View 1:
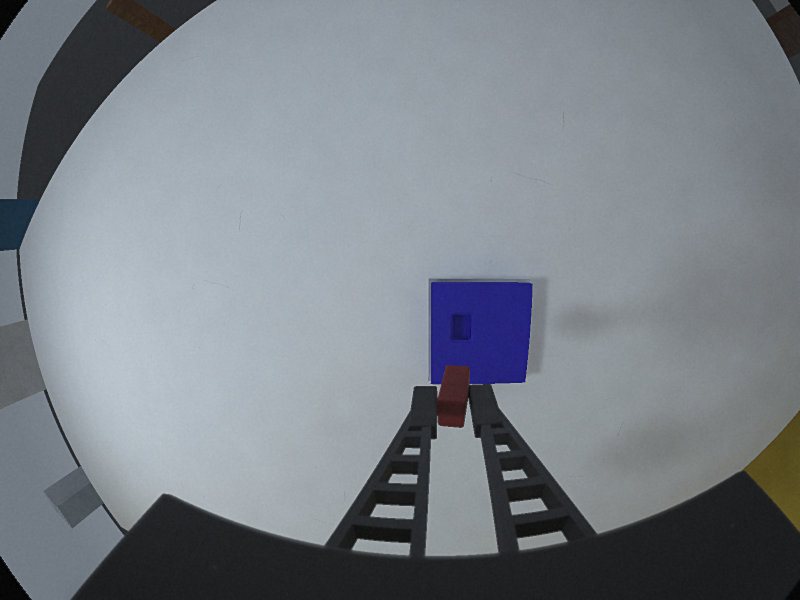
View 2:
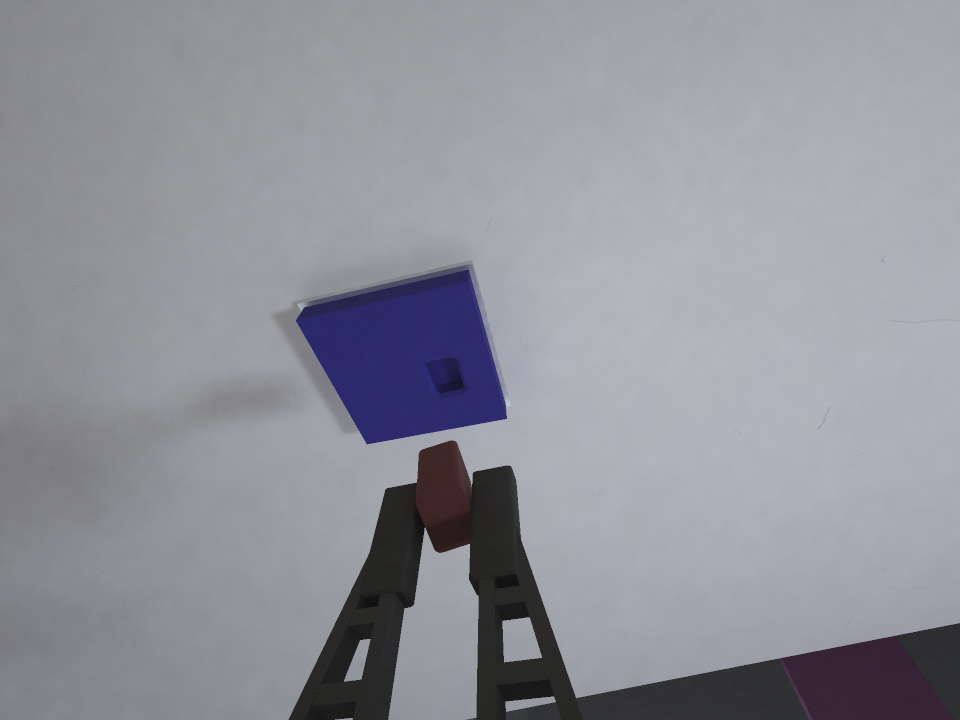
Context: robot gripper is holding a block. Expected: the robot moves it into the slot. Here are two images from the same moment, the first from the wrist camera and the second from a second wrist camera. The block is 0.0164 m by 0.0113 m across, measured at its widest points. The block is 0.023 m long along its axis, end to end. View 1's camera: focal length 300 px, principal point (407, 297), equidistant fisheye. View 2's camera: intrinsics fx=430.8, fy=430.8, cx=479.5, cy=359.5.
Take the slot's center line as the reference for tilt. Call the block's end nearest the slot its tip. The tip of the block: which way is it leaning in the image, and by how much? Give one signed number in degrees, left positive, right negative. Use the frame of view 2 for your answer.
3°
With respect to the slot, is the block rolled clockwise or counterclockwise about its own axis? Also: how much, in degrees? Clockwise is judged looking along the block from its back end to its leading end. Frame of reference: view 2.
Counterclockwise, 2°
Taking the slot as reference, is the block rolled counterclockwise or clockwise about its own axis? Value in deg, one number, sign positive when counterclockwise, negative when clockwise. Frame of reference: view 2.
2
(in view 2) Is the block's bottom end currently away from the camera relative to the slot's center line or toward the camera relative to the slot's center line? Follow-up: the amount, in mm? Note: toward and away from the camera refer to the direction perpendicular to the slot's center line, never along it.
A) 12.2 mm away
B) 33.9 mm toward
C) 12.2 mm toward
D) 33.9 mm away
C
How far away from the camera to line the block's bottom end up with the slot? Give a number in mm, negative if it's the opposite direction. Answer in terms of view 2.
12.2
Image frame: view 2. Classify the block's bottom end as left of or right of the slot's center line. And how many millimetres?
Right, 2.3 mm
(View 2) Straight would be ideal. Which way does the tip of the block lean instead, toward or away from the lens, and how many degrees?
Away from the lens, 20°
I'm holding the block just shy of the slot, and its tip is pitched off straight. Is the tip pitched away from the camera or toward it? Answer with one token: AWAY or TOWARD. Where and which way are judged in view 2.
AWAY
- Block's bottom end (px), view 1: (457, 379)
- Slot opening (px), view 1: (462, 328)
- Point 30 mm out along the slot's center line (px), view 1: (466, 341)
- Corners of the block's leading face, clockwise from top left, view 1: (445, 364), (470, 366), (469, 392), (446, 390)
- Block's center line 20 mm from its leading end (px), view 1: (451, 409)
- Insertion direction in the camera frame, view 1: [0.09, -0.14, 0.99]
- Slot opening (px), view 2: (445, 378)
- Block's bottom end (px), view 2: (445, 469)
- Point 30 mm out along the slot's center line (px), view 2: (440, 431)
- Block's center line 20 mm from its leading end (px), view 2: (447, 513)
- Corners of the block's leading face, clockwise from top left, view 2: (417, 451), (455, 438), (472, 486), (435, 498)
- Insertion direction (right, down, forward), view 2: [-0.01, -0.59, 0.81]
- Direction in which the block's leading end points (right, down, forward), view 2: [-0.11, -0.29, 0.95]
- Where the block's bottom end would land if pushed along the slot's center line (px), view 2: (452, 354)
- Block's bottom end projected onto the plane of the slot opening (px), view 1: (452, 344)
